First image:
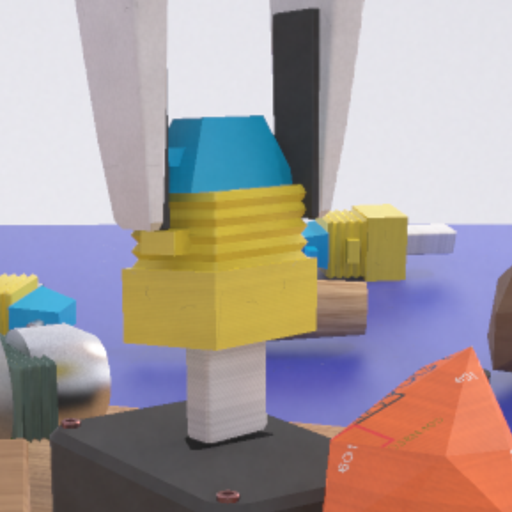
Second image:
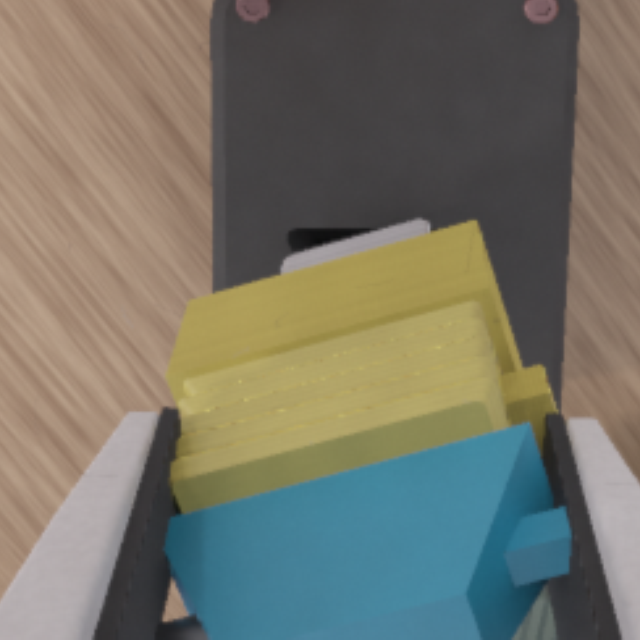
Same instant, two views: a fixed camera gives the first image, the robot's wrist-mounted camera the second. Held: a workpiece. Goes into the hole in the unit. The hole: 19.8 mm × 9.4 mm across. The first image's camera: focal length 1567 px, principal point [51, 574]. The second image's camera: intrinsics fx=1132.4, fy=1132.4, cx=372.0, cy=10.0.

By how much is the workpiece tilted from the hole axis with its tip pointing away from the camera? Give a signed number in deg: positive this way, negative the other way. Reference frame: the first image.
-5
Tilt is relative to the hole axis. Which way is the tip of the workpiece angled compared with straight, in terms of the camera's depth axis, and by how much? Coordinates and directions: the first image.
Toward the camera, 5°
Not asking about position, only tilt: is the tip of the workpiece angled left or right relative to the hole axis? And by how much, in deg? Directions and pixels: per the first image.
Right, 1°
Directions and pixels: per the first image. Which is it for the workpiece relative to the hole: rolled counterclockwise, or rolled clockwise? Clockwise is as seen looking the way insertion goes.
Counterclockwise
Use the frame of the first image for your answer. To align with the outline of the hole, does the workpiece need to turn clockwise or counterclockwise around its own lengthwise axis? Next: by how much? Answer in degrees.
Clockwise, 18°
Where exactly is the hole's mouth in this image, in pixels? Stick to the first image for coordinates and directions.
[222, 437]
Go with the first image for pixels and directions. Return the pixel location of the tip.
[222, 433]
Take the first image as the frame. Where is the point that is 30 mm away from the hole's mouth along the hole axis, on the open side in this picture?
[223, 290]
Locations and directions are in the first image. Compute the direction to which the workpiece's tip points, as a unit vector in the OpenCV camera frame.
[0.04, 0.96, 0.27]
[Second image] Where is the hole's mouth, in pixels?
[363, 263]
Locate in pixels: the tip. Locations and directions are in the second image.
[364, 265]
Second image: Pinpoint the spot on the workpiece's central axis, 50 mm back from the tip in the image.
[359, 546]
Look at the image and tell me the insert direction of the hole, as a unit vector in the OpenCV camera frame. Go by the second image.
[-0.04, -0.18, 0.98]
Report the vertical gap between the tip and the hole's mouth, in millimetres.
1 mm
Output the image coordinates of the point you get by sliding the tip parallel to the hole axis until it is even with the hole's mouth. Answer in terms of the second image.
[364, 263]
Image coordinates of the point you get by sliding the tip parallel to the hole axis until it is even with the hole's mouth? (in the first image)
[222, 437]
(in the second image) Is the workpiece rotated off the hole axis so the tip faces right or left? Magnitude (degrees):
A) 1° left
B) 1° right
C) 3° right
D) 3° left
C
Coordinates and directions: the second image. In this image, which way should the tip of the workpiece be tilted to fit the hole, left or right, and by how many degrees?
Left, 3 degrees
